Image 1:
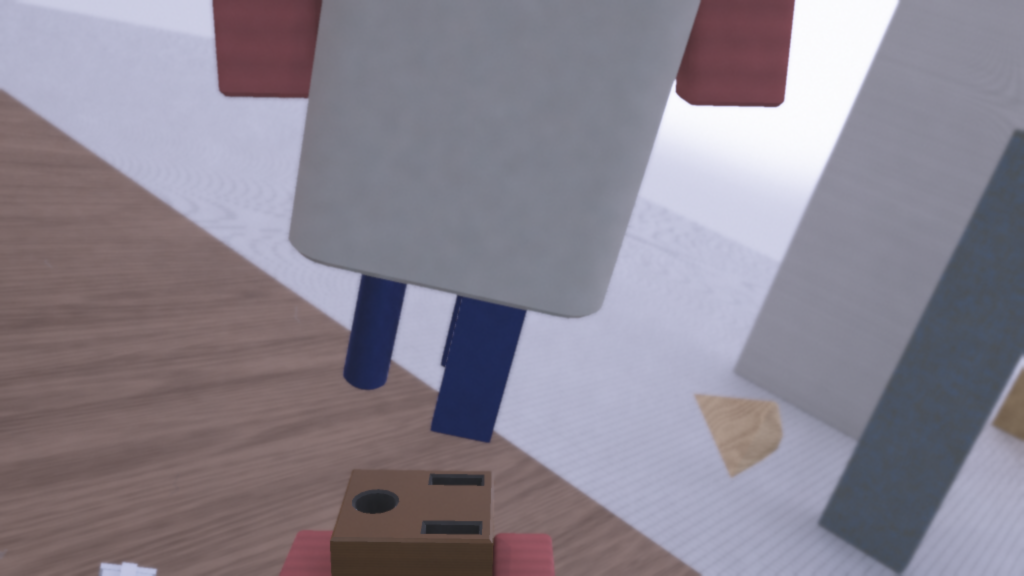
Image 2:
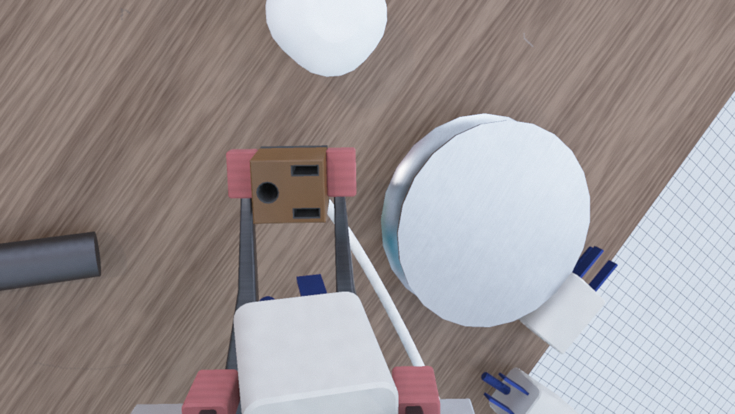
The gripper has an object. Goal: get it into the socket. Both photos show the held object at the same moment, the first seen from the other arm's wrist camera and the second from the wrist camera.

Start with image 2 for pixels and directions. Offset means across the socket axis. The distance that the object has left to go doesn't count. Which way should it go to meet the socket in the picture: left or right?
Left

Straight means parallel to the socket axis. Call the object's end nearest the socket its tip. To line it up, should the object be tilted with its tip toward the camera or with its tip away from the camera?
Tilt it 4° with its tip away from the camera.

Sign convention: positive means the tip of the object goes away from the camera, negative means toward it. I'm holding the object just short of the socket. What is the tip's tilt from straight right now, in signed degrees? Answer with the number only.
-4

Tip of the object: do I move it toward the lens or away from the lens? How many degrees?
Away from the lens, 4°

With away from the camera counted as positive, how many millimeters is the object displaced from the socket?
20 mm

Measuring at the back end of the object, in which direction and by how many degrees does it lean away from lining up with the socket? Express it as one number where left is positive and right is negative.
-15°

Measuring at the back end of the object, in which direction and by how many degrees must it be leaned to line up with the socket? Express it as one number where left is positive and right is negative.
+15°
